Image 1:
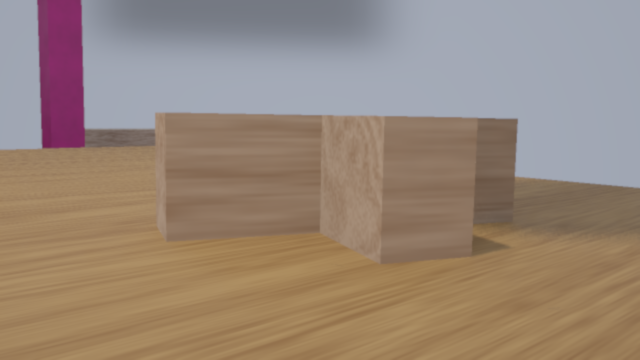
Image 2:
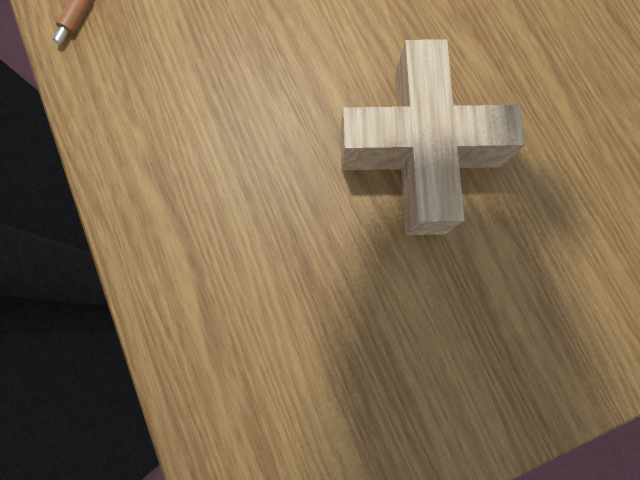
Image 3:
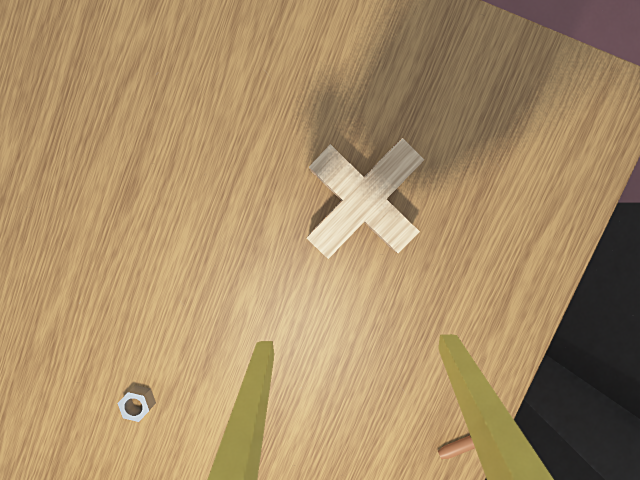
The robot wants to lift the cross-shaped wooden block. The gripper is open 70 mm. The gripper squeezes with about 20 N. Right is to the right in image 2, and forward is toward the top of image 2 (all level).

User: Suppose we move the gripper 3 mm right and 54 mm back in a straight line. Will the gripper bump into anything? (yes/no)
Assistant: no
